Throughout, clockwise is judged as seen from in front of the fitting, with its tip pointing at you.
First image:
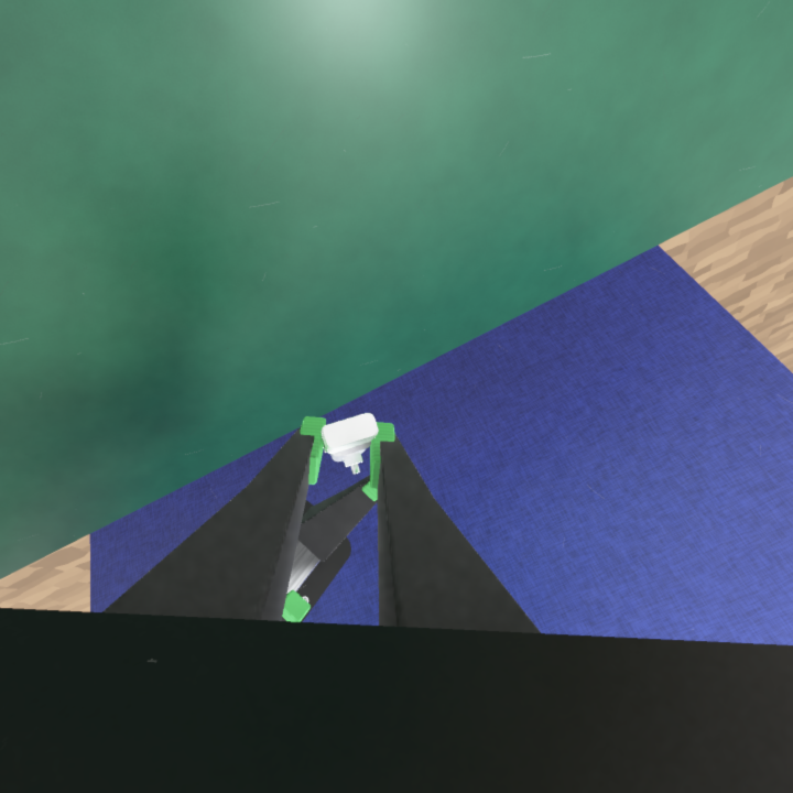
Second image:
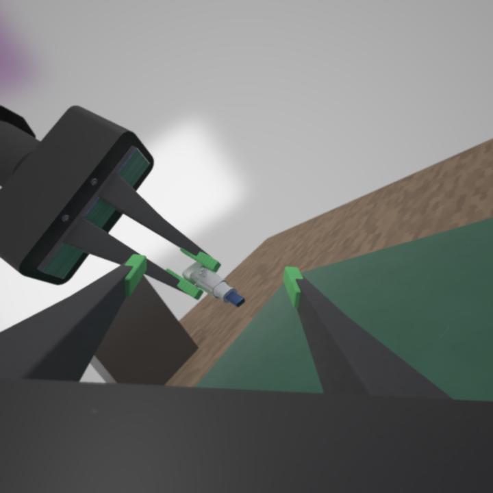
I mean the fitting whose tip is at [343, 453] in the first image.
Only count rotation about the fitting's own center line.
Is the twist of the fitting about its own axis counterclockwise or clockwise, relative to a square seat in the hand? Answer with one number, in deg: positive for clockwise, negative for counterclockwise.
22
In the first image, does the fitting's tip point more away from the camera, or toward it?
away
